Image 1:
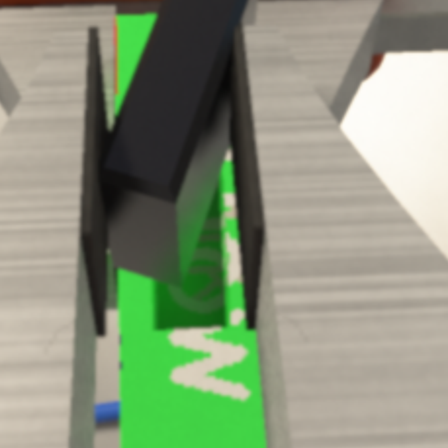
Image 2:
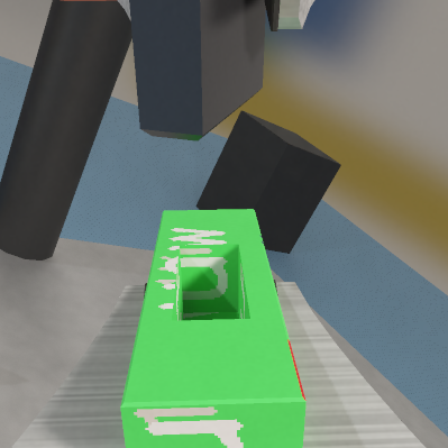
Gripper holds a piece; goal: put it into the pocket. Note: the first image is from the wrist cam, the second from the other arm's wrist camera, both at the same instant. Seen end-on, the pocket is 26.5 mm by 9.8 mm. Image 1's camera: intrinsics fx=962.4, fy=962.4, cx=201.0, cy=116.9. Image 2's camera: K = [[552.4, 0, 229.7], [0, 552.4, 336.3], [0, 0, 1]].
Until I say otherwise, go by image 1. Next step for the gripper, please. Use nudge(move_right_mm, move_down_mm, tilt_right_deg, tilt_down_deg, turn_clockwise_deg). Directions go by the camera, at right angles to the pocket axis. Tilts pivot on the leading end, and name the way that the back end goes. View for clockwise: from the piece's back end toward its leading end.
nudge(0.4, -0.3, 1, 6, -20)
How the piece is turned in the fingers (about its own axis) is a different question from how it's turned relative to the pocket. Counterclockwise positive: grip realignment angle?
+20.4°
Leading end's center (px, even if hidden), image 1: x=184, y=176
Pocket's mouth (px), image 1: x=188, y=224
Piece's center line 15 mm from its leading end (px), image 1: x=182, y=113
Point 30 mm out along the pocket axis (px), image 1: x=188, y=150
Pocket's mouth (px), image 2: x=210, y=276
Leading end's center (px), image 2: x=208, y=113
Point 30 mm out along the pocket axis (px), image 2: x=203, y=40
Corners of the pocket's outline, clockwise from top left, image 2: x=179, y=245, x=238, y=243, x=250, y=318, x=171, y=320
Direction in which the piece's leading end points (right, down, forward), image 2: [-0.01, 0.81, 0.59]
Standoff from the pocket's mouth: 22 mm
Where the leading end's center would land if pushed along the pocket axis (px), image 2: x=212, y=275
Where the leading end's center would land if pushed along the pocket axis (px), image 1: x=184, y=226
